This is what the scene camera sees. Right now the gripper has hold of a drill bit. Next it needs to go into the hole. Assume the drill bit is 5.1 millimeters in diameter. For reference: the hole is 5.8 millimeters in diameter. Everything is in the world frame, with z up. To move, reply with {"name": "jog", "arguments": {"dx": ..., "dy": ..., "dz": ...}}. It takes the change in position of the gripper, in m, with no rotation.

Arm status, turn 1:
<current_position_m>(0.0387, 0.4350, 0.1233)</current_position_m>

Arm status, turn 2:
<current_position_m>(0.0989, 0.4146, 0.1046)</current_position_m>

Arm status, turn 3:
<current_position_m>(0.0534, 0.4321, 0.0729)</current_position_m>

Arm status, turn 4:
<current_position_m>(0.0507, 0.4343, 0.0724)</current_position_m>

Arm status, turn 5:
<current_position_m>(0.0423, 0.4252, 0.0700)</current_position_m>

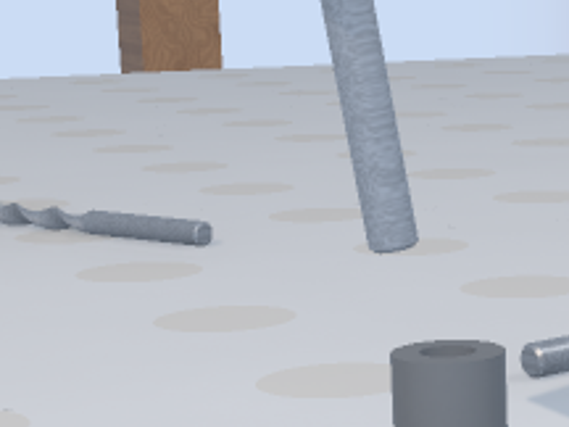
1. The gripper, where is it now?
(0.0423, 0.4252, 0.0700)
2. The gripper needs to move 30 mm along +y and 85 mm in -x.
{"name": "jog", "arguments": {"dx": -0.0850, "dy": 0.0300, "dz": 0.0000}}
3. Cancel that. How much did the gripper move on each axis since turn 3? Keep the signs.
(-0.0111, -0.0069, -0.0029)
